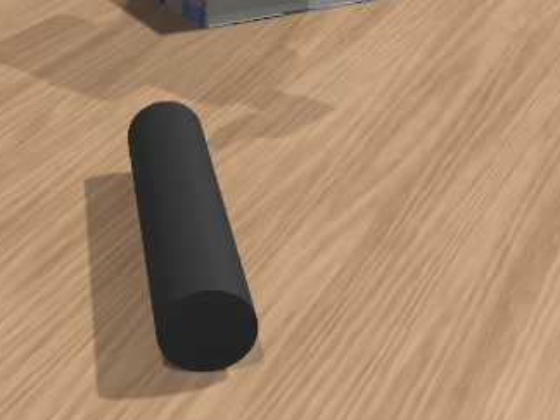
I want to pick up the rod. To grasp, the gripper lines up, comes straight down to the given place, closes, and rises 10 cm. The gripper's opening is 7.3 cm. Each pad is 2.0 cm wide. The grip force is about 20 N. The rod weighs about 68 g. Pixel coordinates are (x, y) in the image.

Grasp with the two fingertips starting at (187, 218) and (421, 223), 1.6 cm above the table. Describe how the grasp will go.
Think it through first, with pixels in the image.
Way in: a finger hits the rod at (189, 200).
Answer: A finger hits the rod on the way in.
